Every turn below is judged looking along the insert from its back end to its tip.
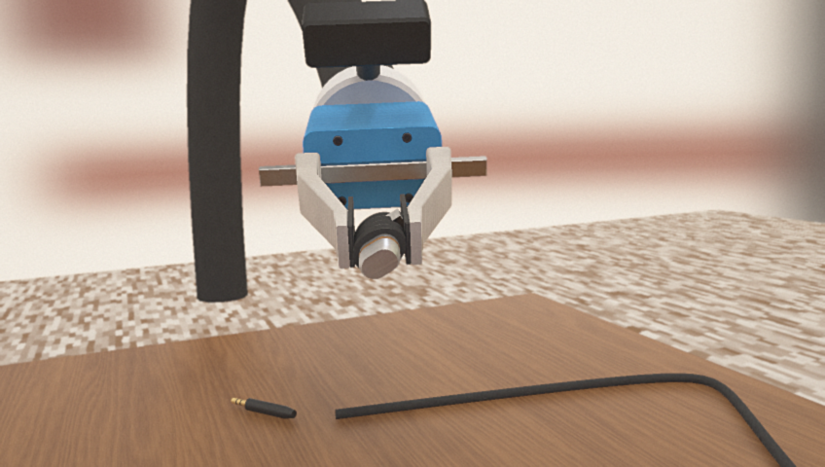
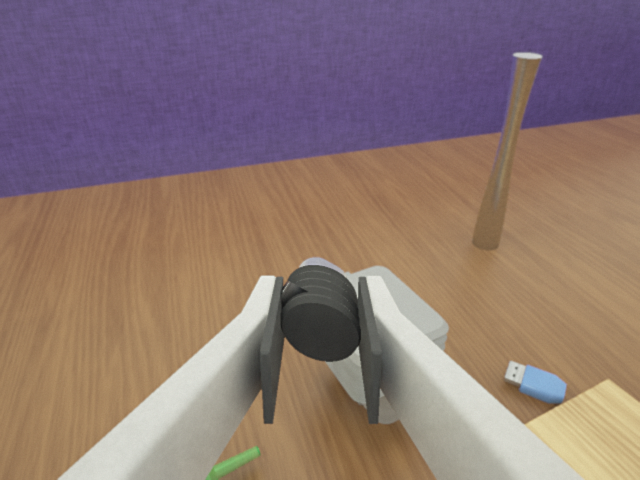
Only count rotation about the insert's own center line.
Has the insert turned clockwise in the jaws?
Yes
